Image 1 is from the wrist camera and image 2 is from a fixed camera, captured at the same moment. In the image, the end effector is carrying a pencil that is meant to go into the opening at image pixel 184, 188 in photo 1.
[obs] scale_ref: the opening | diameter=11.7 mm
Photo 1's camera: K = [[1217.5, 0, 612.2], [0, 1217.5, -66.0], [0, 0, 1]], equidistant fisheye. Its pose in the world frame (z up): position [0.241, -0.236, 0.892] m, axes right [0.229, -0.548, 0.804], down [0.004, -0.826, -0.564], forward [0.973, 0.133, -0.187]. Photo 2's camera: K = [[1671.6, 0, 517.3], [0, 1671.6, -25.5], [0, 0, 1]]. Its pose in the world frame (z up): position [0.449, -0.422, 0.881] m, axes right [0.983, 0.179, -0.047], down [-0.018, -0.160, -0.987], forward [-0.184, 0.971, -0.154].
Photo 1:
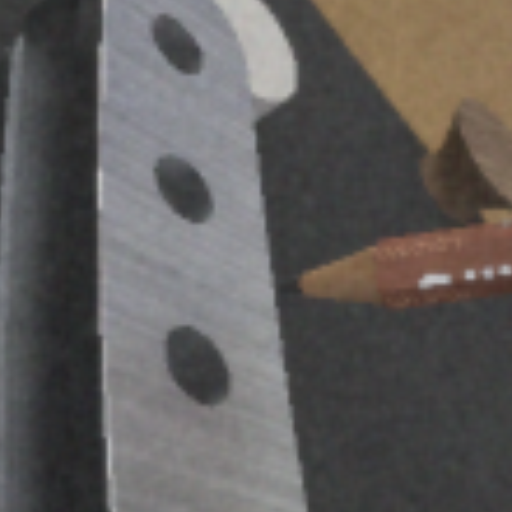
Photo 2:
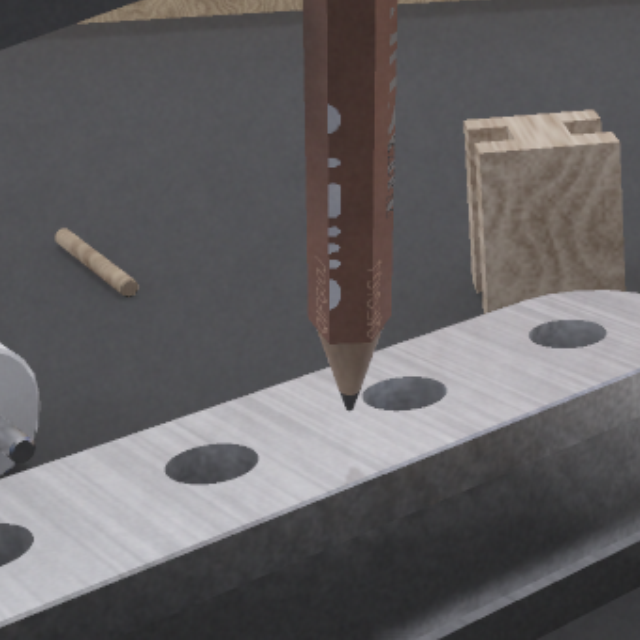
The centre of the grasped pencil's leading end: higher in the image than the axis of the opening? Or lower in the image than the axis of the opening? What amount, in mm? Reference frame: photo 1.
Lower, 19.4 mm
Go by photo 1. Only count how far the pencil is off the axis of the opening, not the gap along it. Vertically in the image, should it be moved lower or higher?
Higher
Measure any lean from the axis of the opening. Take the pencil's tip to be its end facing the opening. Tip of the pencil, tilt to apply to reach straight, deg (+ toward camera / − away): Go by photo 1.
-8°
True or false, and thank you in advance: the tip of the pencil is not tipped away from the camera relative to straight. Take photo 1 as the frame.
True
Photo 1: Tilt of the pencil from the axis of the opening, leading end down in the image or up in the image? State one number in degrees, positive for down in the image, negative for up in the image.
-24
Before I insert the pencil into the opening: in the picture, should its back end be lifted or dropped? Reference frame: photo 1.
Lifted
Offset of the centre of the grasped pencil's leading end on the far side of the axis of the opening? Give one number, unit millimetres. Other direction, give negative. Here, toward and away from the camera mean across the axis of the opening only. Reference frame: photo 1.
-3.9
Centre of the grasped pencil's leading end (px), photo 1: (278, 288)
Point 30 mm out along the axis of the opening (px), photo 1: (330, 82)
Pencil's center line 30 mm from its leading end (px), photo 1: (482, 261)
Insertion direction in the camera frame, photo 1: [-0.80, 0.56, 0.19]
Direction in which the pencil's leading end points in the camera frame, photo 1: [-0.98, 0.18, 0.05]
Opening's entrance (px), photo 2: (404, 393)
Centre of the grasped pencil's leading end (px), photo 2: (349, 408)
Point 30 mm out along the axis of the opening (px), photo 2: (391, 182)
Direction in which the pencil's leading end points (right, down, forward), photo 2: [-0.06, 0.83, 0.55]
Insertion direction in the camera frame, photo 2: [0.05, 0.99, 0.15]
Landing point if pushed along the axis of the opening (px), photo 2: (352, 455)
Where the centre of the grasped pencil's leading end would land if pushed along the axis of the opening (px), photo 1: (247, 307)
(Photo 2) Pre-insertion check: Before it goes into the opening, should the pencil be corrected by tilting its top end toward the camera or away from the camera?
Its top end should be tilted 25° away from the camera.
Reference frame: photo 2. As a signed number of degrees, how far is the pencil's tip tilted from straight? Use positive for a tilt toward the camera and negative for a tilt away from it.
-25°
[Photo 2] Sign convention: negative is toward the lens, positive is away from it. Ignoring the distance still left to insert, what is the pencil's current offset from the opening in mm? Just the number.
-18.4
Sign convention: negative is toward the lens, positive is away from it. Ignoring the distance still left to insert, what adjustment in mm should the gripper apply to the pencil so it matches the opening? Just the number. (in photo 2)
18.4
